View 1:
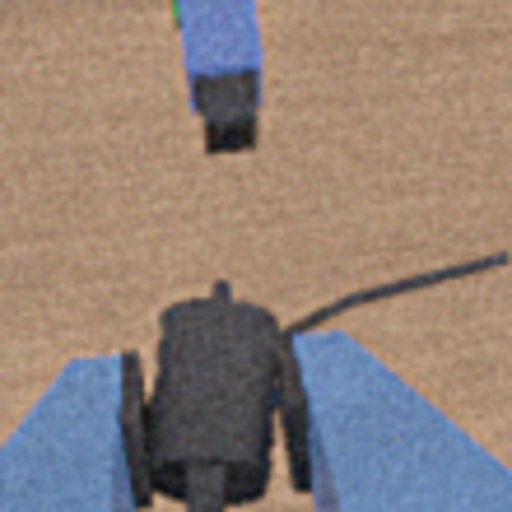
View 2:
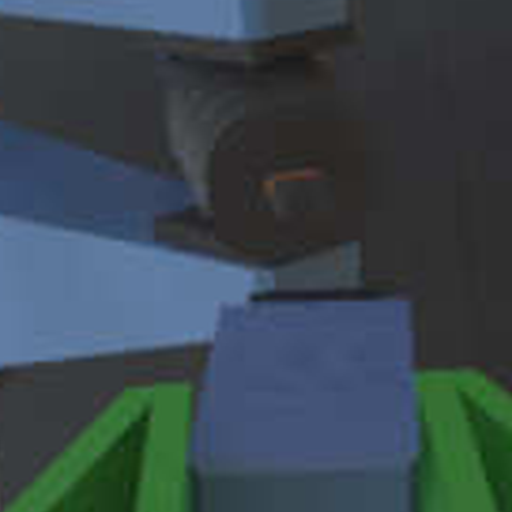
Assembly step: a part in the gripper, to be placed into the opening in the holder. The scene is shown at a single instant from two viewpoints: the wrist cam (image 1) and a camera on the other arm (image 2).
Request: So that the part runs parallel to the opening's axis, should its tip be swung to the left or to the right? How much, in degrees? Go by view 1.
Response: 8 degrees left
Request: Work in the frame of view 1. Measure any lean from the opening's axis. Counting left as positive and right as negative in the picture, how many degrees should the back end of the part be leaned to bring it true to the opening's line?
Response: -8°
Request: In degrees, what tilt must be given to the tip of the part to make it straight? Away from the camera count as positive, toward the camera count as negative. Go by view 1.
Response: -16°
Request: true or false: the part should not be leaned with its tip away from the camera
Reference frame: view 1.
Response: true
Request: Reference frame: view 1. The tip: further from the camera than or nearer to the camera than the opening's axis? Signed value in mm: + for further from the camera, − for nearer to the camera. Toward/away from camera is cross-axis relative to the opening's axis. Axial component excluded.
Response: -1
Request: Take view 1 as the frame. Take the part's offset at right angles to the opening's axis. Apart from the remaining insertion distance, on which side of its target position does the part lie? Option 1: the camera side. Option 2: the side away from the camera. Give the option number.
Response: 1
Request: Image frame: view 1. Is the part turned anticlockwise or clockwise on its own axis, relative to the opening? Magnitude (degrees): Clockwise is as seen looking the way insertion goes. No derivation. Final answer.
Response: 0 degrees
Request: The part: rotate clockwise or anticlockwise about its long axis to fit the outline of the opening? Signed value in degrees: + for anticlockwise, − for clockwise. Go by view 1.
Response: 0
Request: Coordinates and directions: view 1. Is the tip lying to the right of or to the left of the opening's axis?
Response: Left
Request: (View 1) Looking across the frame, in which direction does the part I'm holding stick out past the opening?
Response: To the left.
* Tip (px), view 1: (222, 290)
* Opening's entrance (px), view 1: (232, 139)
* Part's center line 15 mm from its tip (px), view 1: (214, 393)
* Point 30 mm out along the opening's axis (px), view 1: (257, 349)
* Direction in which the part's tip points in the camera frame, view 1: [0.08, -0.89, 0.44]
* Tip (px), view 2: (309, 209)
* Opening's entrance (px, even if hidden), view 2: (320, 335)
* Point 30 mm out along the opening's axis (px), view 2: (327, 224)
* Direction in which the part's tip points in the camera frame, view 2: [0.23, 0.30, -0.93]
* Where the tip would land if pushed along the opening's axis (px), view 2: (302, 288)
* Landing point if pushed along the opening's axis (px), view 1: (205, 137)
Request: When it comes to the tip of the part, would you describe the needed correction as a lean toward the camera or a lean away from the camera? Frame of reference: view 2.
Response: Toward
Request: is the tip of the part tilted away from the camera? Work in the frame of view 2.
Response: yes
